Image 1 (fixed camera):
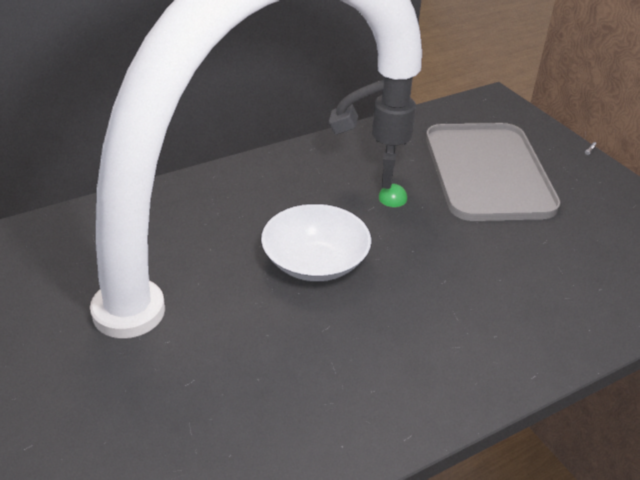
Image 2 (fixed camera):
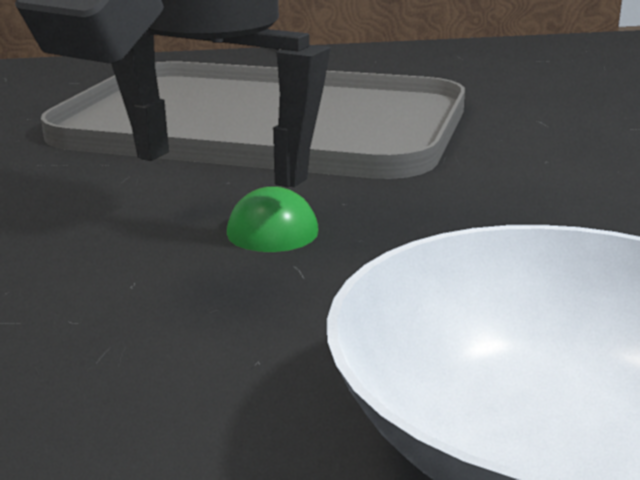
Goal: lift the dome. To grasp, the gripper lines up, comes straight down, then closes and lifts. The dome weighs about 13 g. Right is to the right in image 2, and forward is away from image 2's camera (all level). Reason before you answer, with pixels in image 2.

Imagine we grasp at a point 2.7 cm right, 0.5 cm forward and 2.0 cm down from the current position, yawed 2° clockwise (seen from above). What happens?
Open fingertips: (220, 189) and (340, 215)
Their height above the table: 1.4 cm
Way in: clear.
The fingers overlap it by 0.8 cm from their tips.
They meet a corner or a slope.
That's too steep for friction to hold.
Answer: It slips out of the fingers as they lift.
